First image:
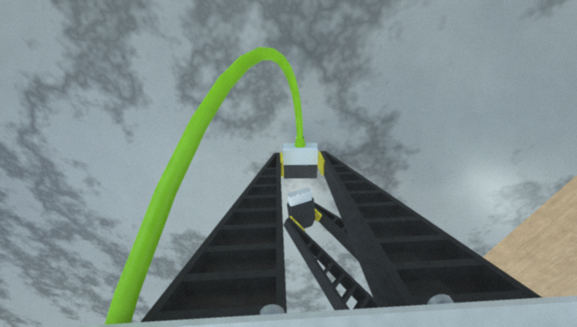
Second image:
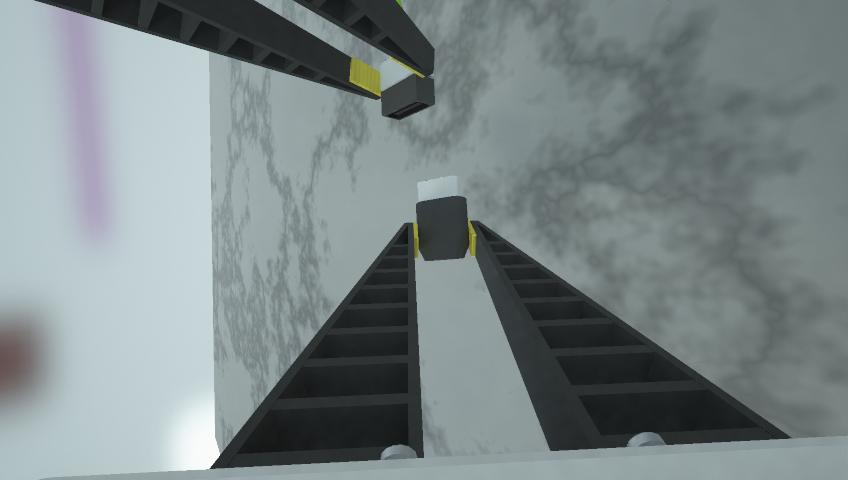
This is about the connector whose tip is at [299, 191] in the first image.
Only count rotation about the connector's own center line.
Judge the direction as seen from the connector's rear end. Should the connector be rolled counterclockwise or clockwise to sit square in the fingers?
clockwise
